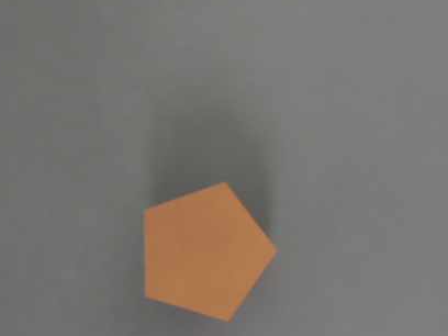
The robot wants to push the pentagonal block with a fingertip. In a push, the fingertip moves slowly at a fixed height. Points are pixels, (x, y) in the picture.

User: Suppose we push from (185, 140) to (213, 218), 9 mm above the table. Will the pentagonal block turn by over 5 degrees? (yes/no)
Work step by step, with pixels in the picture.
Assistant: In the picture, it goes mostly down.
The center of mass is at (204, 252).
The push's line passes right of the center of mass.
Pushing down, right of the center of mass, turns it clockwise.
Answer: yes
